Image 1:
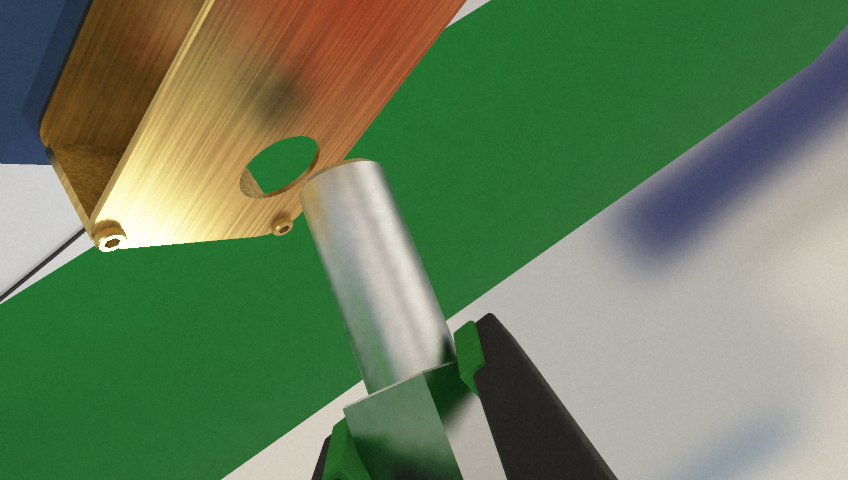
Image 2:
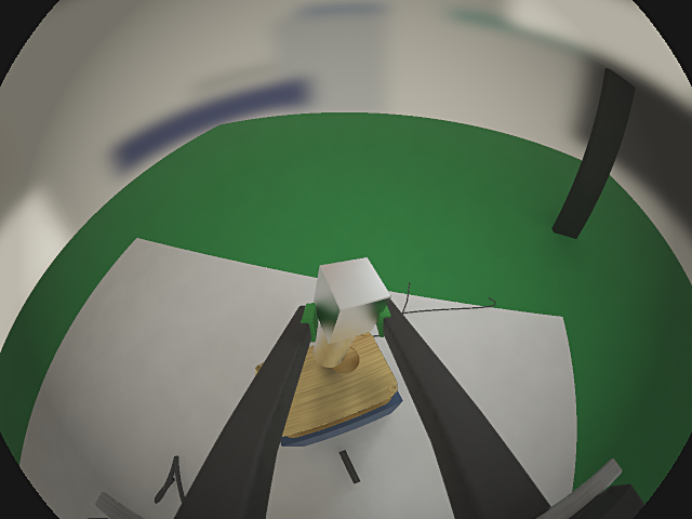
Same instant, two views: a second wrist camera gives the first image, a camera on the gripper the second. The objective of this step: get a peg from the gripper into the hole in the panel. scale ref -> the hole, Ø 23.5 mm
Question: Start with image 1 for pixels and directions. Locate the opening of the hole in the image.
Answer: (280, 168)
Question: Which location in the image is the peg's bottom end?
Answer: (339, 177)
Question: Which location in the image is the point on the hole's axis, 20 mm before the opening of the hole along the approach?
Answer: (320, 226)
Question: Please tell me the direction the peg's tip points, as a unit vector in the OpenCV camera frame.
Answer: [-0.36, -0.90, 0.25]
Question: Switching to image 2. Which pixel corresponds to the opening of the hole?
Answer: (344, 359)
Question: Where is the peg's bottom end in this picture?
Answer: (328, 354)
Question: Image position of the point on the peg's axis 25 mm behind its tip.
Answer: (333, 340)
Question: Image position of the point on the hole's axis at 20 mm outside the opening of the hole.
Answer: (342, 350)
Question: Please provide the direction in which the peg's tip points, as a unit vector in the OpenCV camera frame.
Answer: [-0.20, 0.69, 0.69]
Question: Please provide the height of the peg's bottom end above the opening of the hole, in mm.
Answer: 13
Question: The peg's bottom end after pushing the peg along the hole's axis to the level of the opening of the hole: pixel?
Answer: (330, 360)
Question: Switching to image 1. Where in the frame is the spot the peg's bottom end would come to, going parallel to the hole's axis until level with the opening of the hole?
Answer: (312, 140)
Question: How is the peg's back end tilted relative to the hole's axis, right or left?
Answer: Left
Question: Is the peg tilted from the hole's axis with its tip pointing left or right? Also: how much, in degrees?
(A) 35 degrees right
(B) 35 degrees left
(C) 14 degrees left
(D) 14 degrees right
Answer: D
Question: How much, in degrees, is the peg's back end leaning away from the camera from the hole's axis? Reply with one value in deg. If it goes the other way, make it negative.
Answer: 4
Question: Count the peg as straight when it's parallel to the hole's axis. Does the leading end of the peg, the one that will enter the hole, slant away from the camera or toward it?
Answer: toward
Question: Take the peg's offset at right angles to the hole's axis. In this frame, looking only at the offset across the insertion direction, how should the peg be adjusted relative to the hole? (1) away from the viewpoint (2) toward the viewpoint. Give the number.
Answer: 1
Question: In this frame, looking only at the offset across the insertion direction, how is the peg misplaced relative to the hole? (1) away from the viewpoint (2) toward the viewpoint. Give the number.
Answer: 2
